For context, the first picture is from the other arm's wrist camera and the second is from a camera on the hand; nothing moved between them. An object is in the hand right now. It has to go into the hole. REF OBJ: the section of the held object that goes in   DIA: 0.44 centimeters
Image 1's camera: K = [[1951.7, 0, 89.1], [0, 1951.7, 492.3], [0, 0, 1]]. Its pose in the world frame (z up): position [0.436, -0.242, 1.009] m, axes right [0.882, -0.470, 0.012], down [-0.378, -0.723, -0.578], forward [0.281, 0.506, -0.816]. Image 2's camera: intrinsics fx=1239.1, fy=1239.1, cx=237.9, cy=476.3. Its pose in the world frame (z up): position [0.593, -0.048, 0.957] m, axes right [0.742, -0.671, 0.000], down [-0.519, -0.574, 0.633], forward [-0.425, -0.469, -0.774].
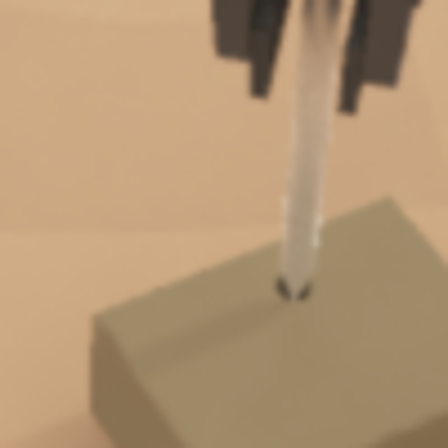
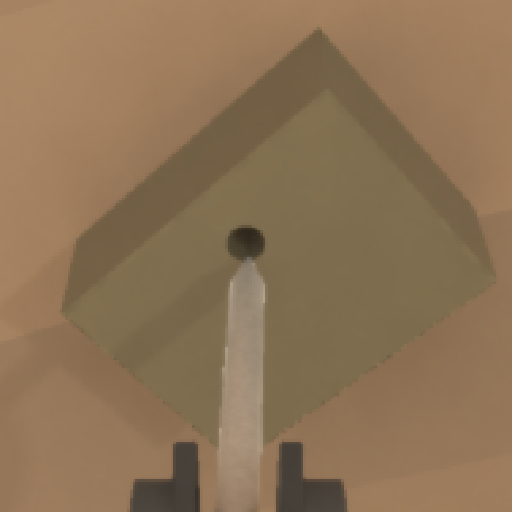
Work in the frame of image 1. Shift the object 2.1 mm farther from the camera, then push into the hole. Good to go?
Yes. It's already straight, so go ahead.
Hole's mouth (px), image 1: (294, 286)
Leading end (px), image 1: (294, 297)
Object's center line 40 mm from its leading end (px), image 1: (315, 71)
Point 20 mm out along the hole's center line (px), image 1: (310, 178)
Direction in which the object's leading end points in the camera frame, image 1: [0.03, 0.56, 0.83]
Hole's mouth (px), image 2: (245, 243)
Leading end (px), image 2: (248, 259)
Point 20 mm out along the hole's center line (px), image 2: (246, 328)
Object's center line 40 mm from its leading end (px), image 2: (239, 460)
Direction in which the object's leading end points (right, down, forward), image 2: [0.03, -0.66, 0.75]
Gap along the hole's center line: 0.2 mm
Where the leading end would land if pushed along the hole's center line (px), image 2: (248, 258)
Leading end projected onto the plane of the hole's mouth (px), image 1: (294, 298)
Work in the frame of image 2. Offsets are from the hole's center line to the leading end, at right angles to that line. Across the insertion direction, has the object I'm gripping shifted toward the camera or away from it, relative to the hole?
It has shifted away from the camera.
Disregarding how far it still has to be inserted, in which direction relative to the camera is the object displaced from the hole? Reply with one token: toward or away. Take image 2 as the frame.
away
